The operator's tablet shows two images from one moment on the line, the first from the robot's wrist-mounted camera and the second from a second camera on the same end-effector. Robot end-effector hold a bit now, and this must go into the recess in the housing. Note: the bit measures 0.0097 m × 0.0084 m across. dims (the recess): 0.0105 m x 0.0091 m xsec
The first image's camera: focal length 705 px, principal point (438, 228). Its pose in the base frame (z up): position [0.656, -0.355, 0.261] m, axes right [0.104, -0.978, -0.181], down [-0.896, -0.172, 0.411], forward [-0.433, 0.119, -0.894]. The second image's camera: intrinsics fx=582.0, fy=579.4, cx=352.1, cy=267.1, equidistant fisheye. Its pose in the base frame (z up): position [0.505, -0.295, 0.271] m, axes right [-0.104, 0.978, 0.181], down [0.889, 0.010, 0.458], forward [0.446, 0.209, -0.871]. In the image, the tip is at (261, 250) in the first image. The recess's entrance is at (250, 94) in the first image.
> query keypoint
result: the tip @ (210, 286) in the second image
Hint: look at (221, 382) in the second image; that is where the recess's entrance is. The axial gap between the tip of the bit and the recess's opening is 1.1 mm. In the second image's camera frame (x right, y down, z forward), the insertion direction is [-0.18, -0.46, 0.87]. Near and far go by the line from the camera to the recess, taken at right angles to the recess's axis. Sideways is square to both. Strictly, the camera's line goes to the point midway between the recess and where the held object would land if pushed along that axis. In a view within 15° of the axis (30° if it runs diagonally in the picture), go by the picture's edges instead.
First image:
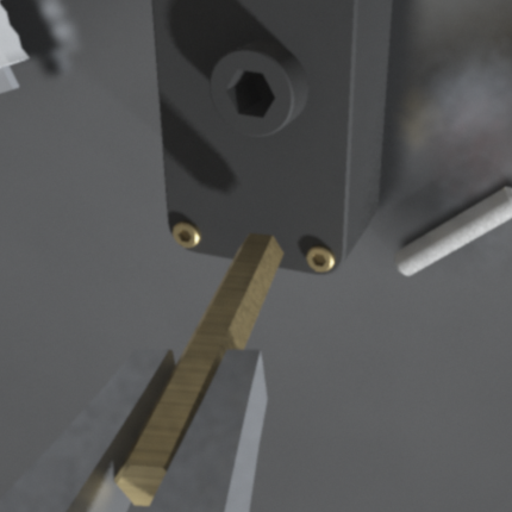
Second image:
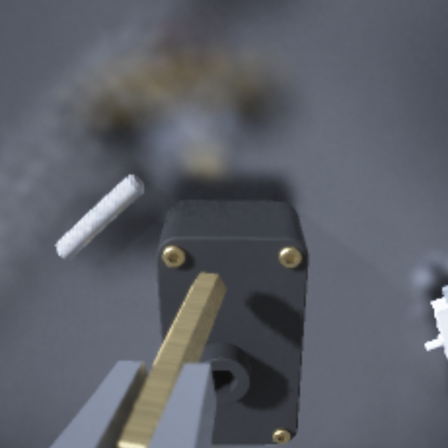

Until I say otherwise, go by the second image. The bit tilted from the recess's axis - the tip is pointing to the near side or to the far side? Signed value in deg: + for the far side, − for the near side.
0

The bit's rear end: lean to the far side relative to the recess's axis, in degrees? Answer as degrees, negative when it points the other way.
0

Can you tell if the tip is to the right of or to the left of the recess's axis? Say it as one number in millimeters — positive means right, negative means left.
-4.2

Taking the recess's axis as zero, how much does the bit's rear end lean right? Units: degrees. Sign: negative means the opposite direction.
-11

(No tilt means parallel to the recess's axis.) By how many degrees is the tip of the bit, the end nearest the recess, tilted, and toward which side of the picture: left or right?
11° to the right

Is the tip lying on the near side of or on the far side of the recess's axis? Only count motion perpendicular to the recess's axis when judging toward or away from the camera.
Near side

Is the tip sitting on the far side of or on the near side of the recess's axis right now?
Near side
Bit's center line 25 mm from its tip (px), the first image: (231, 313)
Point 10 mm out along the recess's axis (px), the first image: (227, 106)
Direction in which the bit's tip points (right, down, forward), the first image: [0.00, -0.44, 0.90]
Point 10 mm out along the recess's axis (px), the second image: (221, 403)
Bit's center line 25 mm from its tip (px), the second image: (187, 336)
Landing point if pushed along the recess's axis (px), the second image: (210, 284)
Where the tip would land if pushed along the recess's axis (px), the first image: (263, 247)

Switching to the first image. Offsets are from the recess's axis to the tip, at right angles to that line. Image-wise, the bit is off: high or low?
Low

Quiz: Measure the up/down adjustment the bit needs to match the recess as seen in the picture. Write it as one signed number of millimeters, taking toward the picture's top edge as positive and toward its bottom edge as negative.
+25.7 mm

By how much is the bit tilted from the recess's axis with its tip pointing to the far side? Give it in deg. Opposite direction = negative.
7

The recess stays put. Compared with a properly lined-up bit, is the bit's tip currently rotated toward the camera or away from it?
The tip is rotated 7° away from the camera.
